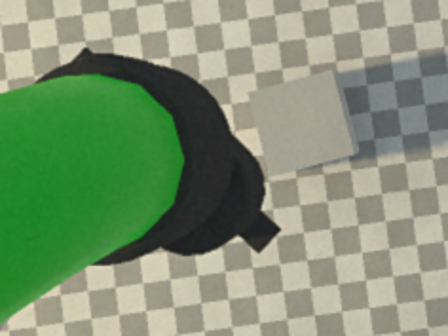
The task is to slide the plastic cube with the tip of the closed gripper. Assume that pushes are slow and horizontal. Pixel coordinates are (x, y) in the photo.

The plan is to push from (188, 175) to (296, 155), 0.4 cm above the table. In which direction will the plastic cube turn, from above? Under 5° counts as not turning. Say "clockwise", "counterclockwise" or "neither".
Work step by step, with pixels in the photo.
In the photo, it goes mostly right.
The center of mass is at (305, 123).
The push's line passes below the center of mass.
Pushing right, below the center of mass, turns it counterclockwise.
Answer: counterclockwise
